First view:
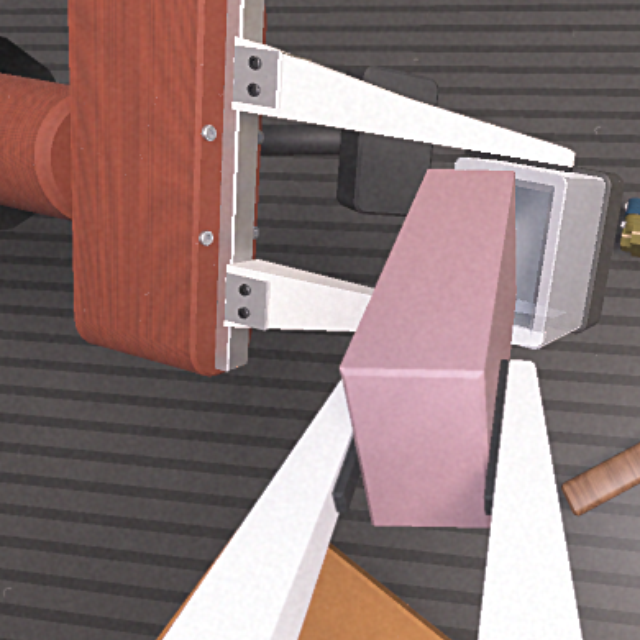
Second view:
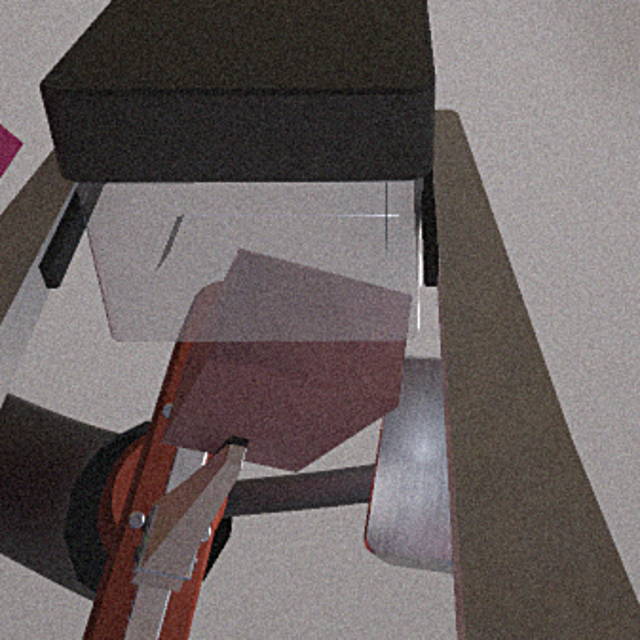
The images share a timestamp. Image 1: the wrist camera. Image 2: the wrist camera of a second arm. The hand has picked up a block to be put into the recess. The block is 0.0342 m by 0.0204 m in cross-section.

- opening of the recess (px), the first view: (497, 253)
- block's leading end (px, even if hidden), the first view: (475, 233)
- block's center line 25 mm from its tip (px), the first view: (462, 285)
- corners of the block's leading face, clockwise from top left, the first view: (431, 170), (511, 172), (513, 289), (442, 288)
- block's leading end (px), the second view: (318, 323)
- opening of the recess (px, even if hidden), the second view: (278, 266)
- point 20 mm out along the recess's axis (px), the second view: (285, 351)
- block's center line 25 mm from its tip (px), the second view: (286, 361)
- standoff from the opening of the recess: 13.0 mm
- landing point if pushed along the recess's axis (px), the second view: (314, 267)
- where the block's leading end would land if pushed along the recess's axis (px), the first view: (499, 230)
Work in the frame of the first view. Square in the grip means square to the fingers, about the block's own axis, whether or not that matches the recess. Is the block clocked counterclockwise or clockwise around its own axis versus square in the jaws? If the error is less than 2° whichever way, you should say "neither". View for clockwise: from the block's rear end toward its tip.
neither
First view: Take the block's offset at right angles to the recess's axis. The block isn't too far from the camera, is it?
No, it isn't.
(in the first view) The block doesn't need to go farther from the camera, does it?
Yes, it does.
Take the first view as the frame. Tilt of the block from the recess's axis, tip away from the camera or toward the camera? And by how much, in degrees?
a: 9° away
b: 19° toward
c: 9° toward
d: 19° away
d
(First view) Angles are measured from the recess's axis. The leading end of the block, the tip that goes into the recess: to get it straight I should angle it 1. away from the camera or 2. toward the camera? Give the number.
2
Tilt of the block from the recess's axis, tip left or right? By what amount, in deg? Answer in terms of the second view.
15° right
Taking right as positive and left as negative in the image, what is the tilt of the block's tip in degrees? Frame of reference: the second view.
15°
